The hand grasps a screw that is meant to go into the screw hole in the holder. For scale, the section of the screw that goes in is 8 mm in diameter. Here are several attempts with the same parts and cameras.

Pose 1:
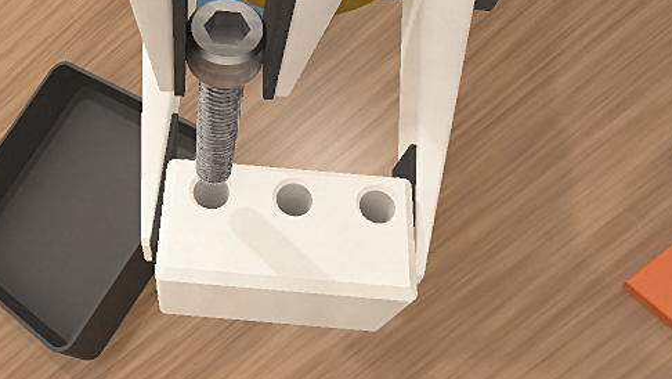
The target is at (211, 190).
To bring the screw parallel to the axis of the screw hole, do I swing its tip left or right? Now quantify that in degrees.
0 degrees

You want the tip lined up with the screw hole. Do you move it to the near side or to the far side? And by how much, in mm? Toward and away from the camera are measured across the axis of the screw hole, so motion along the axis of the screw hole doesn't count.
0.0 mm

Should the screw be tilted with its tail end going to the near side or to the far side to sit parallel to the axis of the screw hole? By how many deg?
0 degrees

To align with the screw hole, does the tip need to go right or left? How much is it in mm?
0.0 mm

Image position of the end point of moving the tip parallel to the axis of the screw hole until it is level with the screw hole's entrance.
(211, 190)

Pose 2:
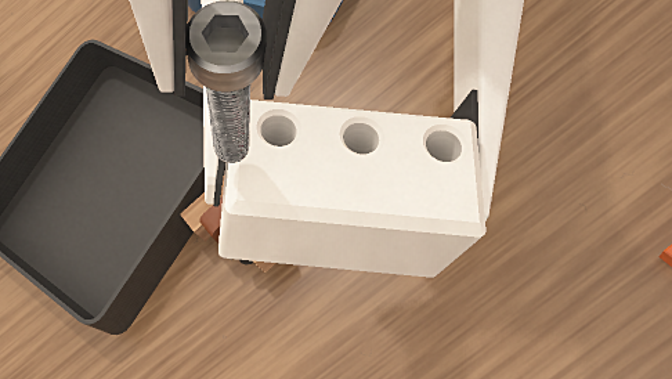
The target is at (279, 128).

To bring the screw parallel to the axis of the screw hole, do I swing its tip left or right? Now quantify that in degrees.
4 degrees left

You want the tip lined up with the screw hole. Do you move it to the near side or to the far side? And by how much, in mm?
10.7 mm to the far side

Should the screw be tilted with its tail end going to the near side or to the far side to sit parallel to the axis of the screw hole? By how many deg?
9 degrees to the far side

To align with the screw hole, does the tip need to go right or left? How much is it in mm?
9.7 mm right

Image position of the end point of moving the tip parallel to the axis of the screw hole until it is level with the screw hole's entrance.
(229, 159)

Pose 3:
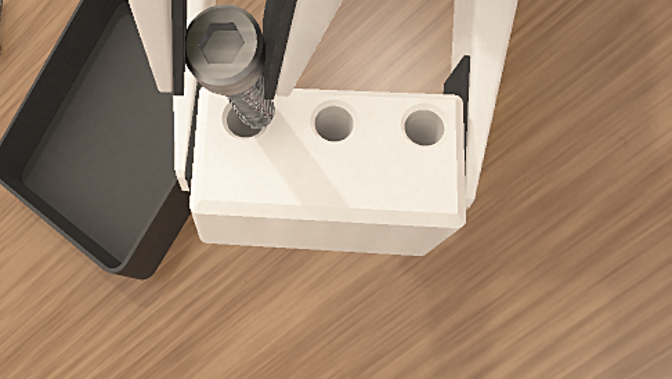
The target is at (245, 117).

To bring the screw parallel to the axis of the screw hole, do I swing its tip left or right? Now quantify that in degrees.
8 degrees left

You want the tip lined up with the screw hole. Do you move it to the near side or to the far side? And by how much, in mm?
1.1 mm to the near side

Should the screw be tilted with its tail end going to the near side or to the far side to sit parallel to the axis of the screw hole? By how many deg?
12 degrees to the far side

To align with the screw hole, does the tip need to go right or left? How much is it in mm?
2.6 mm left

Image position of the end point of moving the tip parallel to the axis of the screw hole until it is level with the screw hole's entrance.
(257, 113)

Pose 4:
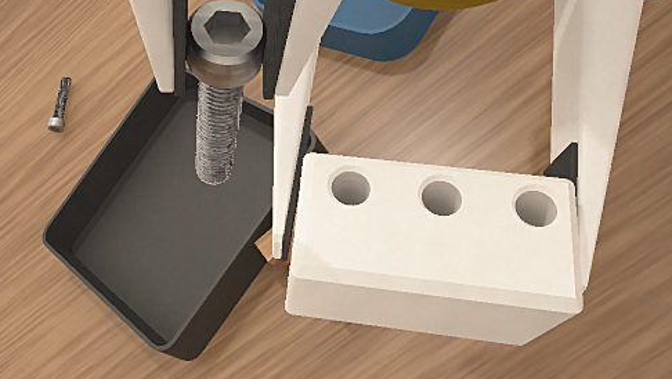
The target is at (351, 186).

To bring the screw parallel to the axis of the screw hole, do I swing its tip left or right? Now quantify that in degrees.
6 degrees right

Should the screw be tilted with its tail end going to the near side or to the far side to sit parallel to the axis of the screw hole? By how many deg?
0 degrees

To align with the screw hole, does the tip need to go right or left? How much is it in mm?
30.2 mm right

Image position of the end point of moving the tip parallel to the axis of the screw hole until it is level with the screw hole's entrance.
(215, 181)

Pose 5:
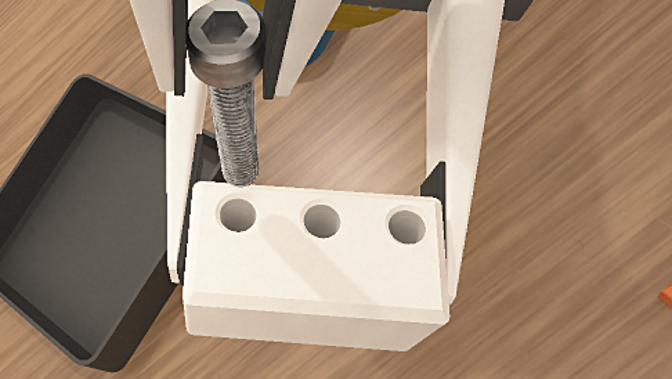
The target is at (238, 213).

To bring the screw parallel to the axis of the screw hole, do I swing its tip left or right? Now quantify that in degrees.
6 degrees left

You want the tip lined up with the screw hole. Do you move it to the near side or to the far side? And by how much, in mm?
4.6 mm to the near side

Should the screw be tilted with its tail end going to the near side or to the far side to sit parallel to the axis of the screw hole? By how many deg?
0 degrees

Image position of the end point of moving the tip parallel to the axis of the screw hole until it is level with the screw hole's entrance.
(238, 195)

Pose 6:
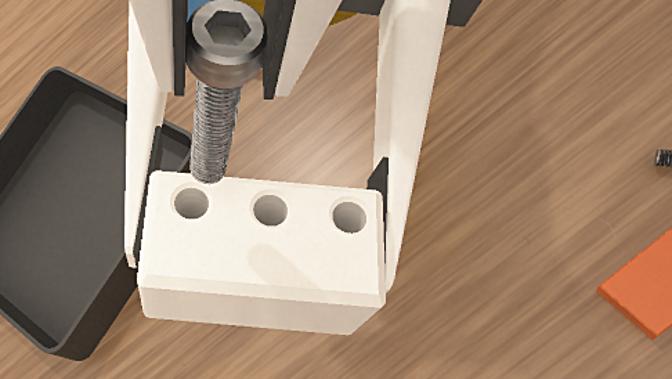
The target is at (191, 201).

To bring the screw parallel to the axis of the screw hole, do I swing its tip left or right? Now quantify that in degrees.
1 degree right

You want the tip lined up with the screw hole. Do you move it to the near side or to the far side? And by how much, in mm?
0.4 mm to the far side

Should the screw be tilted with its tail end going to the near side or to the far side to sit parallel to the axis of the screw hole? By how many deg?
0 degrees

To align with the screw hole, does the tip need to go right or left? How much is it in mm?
3.2 mm left

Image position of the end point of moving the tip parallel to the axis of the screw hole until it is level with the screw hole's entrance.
(204, 203)
